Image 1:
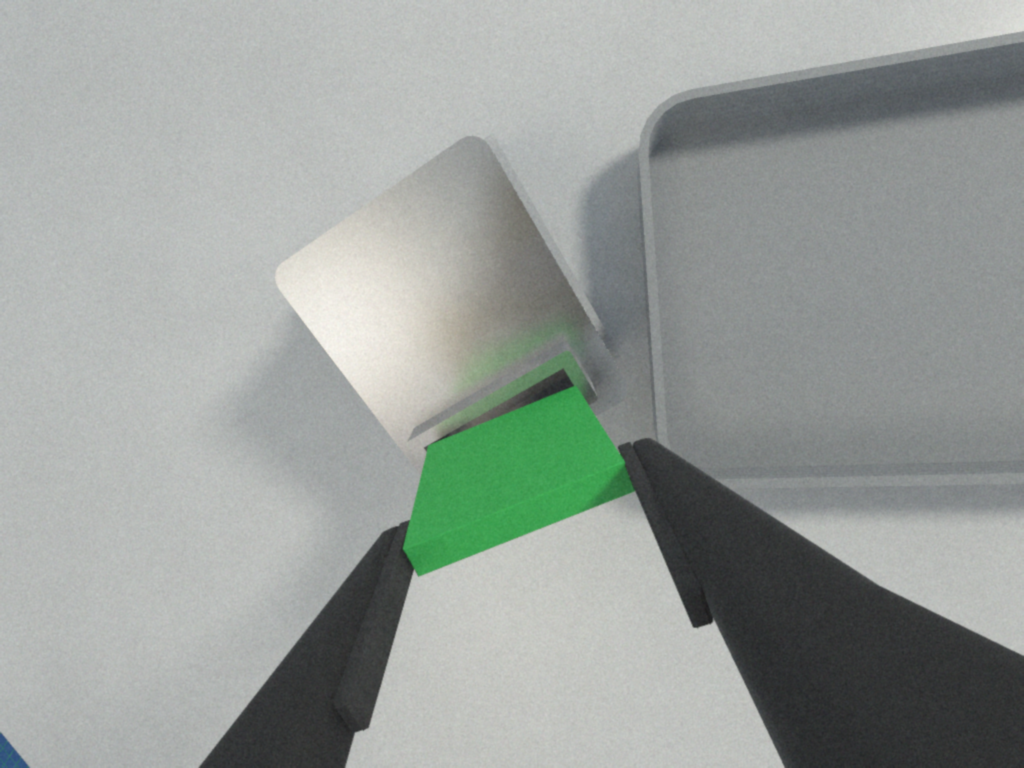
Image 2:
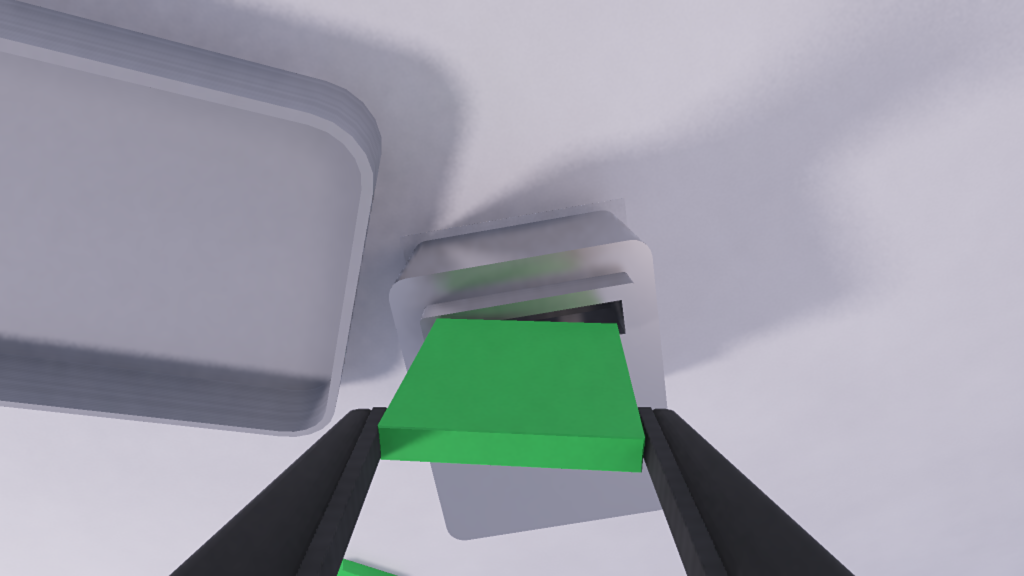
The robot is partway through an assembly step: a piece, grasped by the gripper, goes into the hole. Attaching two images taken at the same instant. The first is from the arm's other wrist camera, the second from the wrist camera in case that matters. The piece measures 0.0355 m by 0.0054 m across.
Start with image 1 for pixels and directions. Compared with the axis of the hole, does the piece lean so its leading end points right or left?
left
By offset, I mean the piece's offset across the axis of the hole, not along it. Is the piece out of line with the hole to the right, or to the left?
right
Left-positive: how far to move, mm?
1.5 mm
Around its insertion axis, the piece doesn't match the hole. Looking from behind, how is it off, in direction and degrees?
Clockwise by 10°
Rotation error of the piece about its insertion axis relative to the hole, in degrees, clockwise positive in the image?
+10
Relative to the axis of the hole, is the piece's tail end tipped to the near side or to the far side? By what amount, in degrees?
near side, 4 deg
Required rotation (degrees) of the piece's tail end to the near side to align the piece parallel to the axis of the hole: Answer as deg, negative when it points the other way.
-4
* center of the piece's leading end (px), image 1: [506, 425]
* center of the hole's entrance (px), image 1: [499, 421]
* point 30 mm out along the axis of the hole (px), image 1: [491, 493]
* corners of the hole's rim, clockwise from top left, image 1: [423, 447], [563, 368], [579, 395], [441, 471]
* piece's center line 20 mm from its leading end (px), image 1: [511, 464]
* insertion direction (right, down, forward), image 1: [0.02, -0.32, 0.95]
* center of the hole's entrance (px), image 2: [532, 332]
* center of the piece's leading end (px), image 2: [525, 333]
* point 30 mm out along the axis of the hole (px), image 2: [543, 406]
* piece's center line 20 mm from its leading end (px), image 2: [518, 381]
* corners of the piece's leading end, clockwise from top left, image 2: [437, 317], [616, 323], [615, 348], [438, 342]
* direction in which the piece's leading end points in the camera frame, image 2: [0.08, -0.32, 0.94]
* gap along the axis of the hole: 2.0 mm
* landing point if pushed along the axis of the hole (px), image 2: [525, 329]
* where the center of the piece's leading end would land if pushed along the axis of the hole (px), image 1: [506, 422]
